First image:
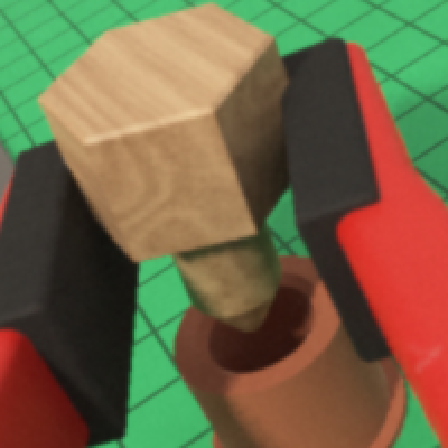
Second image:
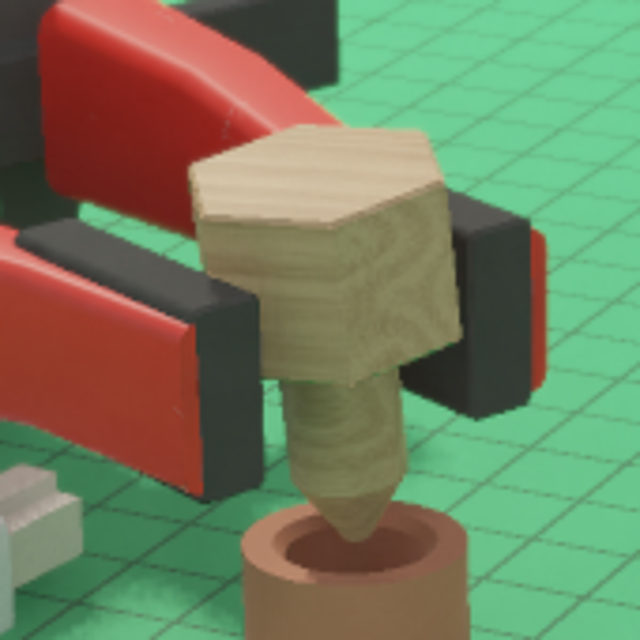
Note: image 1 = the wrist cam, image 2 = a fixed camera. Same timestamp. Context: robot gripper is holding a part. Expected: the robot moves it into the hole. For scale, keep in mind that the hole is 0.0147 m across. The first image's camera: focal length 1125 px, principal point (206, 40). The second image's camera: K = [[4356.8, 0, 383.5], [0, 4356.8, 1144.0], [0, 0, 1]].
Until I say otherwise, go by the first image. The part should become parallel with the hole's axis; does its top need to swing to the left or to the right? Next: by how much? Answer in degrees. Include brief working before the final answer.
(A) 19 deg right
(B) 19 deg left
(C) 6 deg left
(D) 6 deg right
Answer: Lower end at (251, 323)
30 mm back along its center line: (179, 135)
If it were straight, that would be at (154, 143)
The difference has a component of 25.4 px to the right
At about 8.67 px/mm, that's 25.4 / 8.67 = 2.9 mm
Its top leans asin(2.9 / 30) = 6° that way, so its lower end points to the left
Answer: C
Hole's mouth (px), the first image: (257, 321)
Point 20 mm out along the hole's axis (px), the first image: (195, 204)
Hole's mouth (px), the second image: (355, 541)
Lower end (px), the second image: (357, 535)
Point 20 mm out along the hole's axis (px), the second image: (350, 357)
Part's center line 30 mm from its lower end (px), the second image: (325, 264)
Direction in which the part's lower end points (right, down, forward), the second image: [0.10, 0.82, 0.56]
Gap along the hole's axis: 0.3 mm
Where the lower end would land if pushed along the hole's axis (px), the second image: (357, 538)
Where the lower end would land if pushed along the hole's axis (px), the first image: (252, 325)

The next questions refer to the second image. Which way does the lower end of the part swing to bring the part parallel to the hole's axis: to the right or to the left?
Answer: Left

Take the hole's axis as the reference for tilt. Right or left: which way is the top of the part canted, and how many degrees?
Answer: Left, 5 degrees

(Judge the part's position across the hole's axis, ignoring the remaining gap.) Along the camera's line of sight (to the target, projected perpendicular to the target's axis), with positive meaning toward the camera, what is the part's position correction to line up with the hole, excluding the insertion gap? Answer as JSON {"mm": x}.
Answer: {"mm": 0.8}

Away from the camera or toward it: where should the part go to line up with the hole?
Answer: Toward it
